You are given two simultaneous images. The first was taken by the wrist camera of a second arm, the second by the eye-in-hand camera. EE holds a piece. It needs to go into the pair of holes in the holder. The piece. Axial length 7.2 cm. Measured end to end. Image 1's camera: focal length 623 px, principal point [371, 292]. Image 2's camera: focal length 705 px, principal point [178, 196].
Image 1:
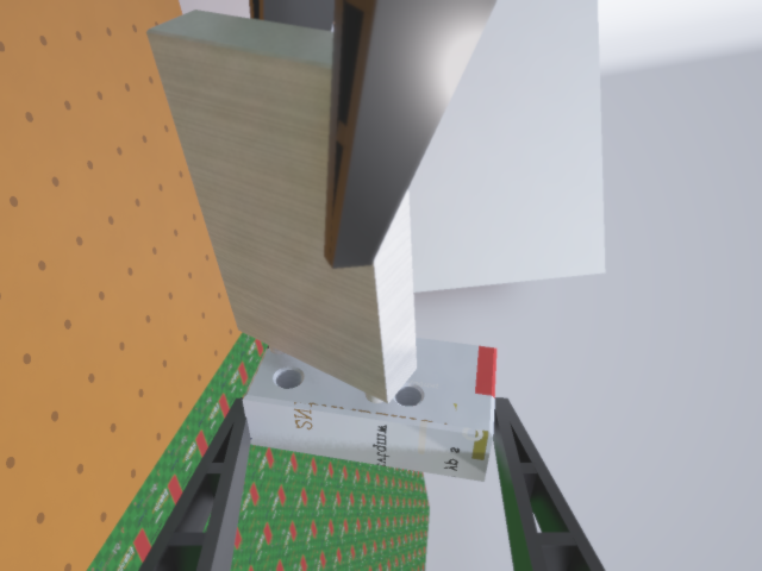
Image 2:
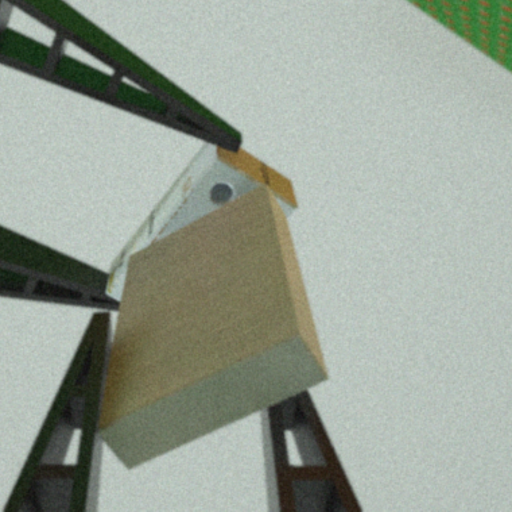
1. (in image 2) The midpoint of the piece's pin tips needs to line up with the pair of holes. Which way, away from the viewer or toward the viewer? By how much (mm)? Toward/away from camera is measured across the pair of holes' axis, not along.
3.1 mm away
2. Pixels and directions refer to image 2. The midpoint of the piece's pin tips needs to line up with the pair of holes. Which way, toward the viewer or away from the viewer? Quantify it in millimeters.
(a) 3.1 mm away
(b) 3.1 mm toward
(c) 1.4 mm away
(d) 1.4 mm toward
a
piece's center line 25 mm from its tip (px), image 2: [207, 270]
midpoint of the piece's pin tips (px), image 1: [327, 370]
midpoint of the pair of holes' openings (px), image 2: [192, 229]
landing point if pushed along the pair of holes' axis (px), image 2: [206, 219]
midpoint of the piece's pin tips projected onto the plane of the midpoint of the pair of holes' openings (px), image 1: [327, 378]
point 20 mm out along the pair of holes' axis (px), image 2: [192, 272]
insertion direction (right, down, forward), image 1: [0.00, 0.79, 0.62]
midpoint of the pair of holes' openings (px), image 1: [347, 385]
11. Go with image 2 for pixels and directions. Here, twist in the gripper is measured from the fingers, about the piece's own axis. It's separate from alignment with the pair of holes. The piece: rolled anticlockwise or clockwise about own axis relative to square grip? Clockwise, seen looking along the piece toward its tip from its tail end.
anticlockwise
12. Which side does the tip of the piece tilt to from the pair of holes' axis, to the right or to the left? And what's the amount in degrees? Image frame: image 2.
1 degree right
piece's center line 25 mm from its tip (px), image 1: [311, 283]
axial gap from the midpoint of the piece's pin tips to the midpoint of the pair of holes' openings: 2.5 mm
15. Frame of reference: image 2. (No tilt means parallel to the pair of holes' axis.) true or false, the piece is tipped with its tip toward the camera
false
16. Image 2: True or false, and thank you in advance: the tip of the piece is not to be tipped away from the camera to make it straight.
True
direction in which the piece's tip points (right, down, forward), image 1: [0.08, 0.75, 0.66]
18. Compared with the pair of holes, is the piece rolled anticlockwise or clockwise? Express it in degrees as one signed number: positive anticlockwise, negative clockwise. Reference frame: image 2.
-24
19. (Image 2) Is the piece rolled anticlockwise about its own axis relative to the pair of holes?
no
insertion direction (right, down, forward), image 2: [0.02, -0.48, 0.88]
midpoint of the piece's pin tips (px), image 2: [206, 224]
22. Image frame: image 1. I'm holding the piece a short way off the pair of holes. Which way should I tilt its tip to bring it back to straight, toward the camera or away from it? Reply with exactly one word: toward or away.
toward
